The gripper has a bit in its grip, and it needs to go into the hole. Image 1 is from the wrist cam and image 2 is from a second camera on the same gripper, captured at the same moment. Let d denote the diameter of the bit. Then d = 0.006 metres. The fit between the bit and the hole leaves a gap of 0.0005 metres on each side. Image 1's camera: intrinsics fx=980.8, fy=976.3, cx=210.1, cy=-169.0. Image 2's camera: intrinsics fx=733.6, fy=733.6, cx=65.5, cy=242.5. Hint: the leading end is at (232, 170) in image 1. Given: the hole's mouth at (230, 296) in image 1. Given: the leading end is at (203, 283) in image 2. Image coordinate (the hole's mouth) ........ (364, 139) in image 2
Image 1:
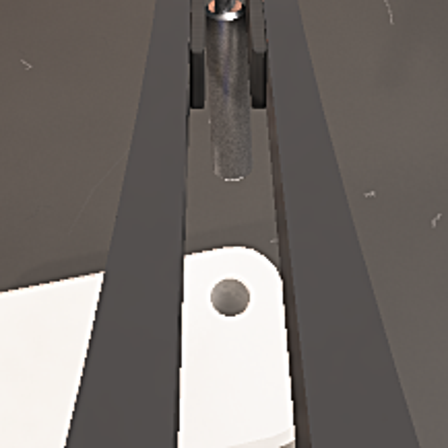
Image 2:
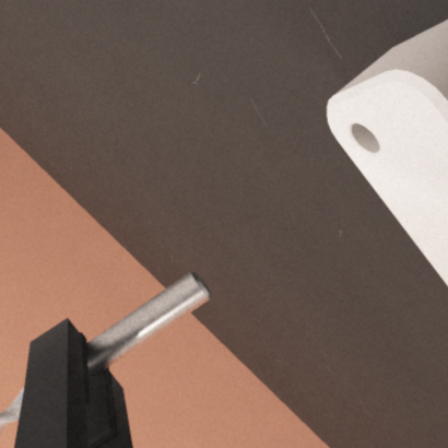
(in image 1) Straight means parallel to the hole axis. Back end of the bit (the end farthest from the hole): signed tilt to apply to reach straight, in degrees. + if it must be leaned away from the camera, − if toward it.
-19°
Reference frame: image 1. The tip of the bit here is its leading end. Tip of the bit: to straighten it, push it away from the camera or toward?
Away
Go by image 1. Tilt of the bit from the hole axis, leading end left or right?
Right
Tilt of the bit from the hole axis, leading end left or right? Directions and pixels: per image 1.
Right
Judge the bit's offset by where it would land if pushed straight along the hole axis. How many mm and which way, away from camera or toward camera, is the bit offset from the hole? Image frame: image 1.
3 mm toward the camera.
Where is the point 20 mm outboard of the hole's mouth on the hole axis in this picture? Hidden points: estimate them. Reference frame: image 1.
(231, 232)
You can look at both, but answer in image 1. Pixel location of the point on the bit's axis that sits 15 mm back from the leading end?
(228, 81)
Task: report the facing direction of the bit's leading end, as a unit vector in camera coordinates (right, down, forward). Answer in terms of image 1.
[0.05, 0.96, 0.29]
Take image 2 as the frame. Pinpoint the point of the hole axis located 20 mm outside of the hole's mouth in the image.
(284, 205)
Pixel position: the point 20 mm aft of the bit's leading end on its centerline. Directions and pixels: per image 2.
(113, 344)
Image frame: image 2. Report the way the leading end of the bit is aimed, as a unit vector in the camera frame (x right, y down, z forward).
[0.78, -0.57, -0.24]
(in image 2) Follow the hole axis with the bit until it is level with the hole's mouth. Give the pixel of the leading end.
(376, 140)
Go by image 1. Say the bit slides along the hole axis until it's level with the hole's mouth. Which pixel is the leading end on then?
(229, 315)
